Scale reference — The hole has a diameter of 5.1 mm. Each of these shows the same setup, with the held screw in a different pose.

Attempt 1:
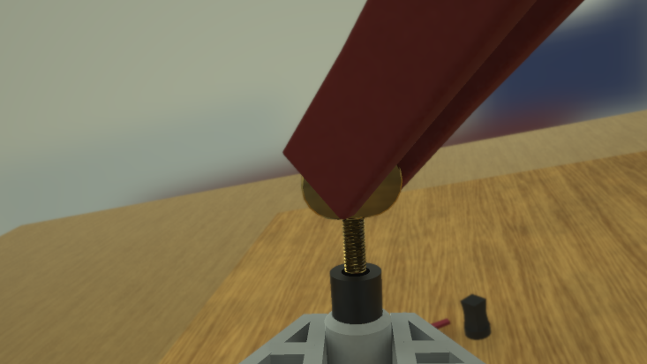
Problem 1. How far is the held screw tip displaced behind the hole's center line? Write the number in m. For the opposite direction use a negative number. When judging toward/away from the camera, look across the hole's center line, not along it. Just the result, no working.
0.0000
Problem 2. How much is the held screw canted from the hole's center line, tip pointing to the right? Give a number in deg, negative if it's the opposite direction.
0.0
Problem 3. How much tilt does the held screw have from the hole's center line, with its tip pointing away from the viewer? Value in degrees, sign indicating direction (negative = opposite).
0.0
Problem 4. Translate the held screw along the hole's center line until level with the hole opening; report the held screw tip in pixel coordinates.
(355, 271)
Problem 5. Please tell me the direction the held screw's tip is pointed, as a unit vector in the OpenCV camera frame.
[0.05, 0.94, 0.33]
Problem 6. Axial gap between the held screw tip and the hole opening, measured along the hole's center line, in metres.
0.0002 m

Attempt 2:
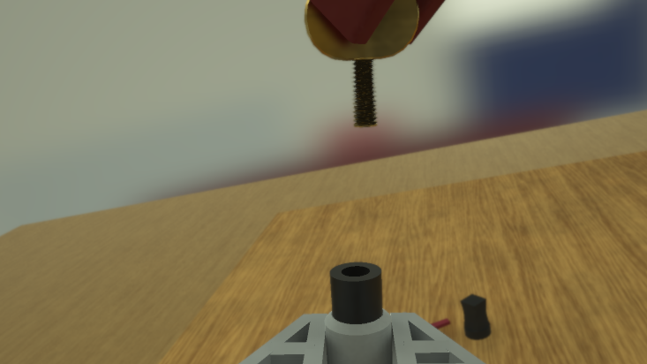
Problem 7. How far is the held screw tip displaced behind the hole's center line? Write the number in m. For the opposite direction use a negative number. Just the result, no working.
-0.0019
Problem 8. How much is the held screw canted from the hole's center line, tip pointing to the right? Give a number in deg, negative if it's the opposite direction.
0.0
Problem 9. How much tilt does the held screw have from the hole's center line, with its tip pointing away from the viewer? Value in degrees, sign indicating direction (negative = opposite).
0.0
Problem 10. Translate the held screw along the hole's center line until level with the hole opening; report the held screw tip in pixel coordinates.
(370, 274)
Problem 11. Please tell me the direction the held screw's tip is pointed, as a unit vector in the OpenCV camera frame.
[0.05, 0.94, 0.33]
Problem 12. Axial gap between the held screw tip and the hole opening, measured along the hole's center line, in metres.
0.0252 m
